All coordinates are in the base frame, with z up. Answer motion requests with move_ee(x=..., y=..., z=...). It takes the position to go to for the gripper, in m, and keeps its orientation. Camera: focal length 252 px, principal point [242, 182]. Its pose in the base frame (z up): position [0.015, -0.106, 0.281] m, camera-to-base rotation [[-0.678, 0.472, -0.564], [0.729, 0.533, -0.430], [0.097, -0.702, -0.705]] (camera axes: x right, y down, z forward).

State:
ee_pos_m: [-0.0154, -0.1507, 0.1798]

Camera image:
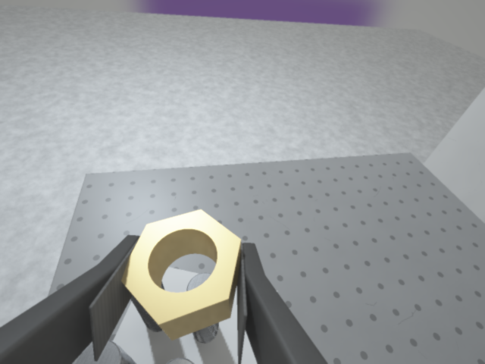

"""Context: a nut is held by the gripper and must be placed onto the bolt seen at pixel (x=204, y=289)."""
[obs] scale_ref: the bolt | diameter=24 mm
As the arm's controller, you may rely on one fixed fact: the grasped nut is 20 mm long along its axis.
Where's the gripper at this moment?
[-0.0154, -0.1507, 0.1798]
